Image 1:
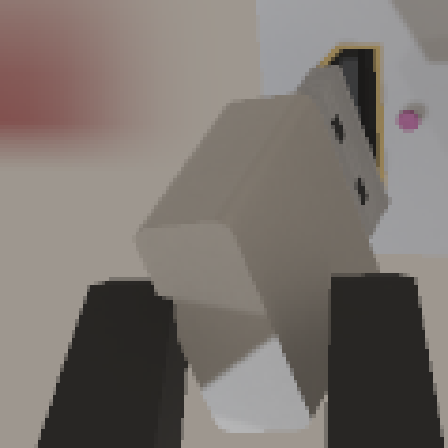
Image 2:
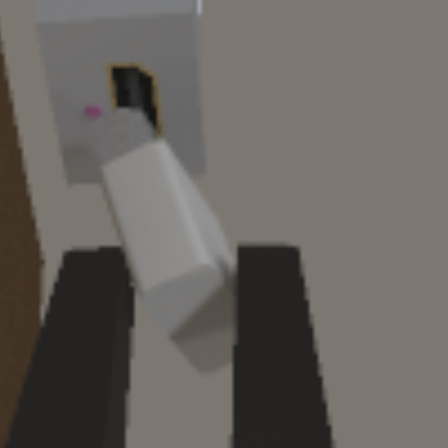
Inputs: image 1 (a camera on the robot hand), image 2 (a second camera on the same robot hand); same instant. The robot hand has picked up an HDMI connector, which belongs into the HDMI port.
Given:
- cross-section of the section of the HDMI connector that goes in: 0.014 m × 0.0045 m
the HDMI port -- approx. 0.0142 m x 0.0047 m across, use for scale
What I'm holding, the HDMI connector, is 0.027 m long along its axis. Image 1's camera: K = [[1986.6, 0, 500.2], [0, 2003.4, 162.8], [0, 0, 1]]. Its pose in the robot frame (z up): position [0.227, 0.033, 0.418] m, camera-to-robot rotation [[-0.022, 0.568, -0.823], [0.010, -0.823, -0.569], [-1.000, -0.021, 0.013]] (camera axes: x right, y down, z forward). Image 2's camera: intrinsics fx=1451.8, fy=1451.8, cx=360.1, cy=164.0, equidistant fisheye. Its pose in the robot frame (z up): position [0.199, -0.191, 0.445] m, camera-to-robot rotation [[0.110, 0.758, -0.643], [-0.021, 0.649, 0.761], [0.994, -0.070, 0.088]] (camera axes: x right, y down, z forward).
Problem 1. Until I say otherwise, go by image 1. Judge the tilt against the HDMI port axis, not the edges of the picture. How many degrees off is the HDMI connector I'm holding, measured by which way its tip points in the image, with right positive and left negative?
14°
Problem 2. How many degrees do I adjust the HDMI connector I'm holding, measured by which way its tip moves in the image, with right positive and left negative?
-14°
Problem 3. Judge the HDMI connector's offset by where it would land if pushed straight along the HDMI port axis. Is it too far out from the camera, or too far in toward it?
Too far in toward the camera, 1 mm.
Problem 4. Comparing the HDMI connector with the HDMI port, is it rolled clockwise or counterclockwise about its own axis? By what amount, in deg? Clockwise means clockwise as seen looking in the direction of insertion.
counterclockwise, 17°
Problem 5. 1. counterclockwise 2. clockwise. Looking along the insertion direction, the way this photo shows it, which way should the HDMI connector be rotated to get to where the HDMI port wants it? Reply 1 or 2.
2
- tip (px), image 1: (342, 135)
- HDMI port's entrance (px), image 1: (350, 118)
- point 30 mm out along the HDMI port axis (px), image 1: (317, 336)
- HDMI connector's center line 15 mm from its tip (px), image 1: (281, 236)
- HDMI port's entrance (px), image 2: (136, 107)
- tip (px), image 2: (139, 141)
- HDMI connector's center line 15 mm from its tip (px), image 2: (173, 235)
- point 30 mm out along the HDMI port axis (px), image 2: (139, 313)
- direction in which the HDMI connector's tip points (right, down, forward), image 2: [-0.35, -0.72, 0.60]
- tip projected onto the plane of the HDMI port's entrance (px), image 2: (139, 113)
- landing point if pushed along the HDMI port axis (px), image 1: (347, 107)
